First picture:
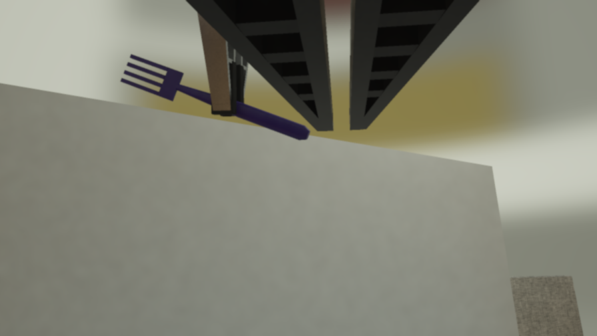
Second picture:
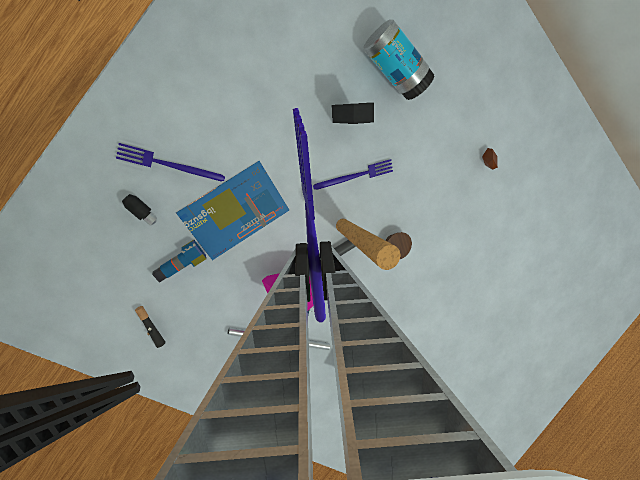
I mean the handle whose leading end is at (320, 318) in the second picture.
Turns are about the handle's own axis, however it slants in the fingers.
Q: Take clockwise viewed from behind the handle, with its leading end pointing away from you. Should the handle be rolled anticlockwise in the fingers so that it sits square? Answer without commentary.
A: no

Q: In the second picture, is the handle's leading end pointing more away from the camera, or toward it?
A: away

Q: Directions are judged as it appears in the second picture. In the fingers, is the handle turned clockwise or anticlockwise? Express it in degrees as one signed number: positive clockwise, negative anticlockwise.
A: -7.6
